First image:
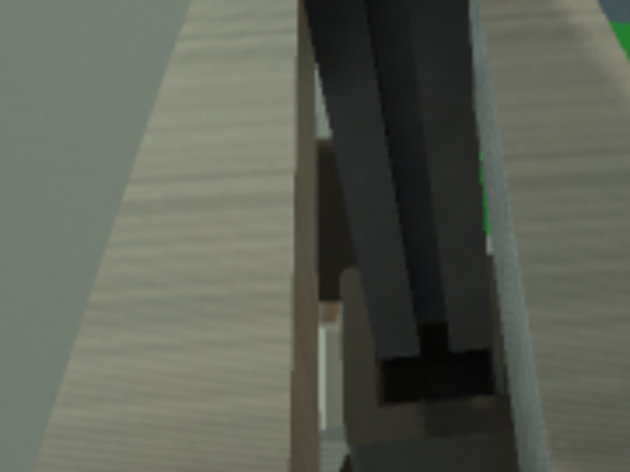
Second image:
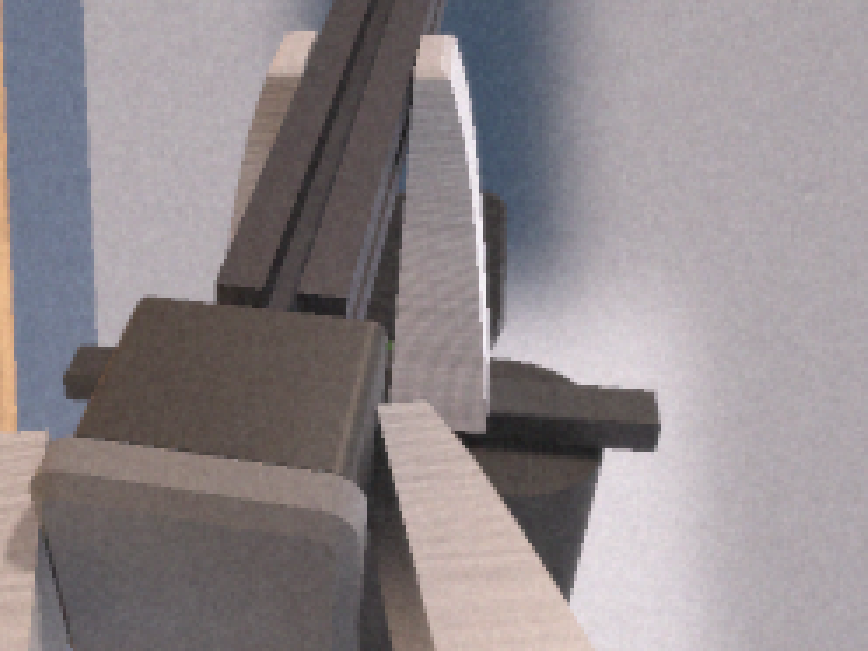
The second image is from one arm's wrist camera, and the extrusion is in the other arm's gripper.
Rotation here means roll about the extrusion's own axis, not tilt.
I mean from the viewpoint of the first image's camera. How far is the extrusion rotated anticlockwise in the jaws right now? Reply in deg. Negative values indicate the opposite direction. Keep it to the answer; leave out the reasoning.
1

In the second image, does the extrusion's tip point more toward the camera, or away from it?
toward

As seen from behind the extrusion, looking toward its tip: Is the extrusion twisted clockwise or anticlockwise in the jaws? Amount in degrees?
1° anticlockwise
